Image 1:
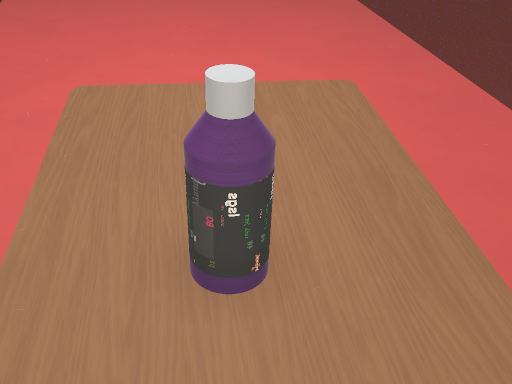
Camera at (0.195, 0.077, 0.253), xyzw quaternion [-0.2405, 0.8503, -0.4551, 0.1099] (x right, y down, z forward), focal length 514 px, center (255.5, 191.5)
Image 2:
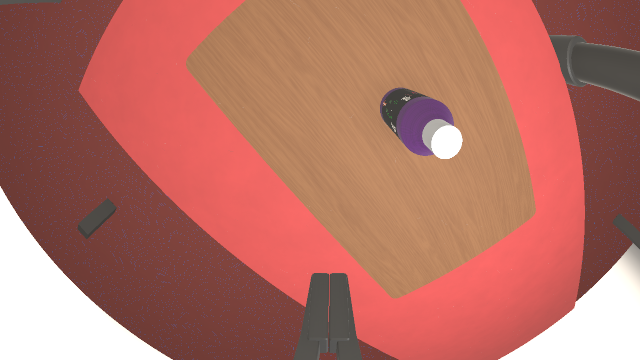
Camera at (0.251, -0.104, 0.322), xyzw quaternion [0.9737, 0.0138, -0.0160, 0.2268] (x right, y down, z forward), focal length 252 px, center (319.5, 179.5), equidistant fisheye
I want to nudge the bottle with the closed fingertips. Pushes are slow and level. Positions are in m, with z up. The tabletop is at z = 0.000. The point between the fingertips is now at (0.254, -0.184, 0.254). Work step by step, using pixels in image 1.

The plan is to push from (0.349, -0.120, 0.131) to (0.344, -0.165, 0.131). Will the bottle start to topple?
Center of mass: (229, 196)
Path: (186, 116) to (240, 91)
The push is 0.131 m up, and the edge of the base is 0.028 m past the center of mass.
Tipping takes table friction over about 0.2, and most tables have more.
Answer: Yes.
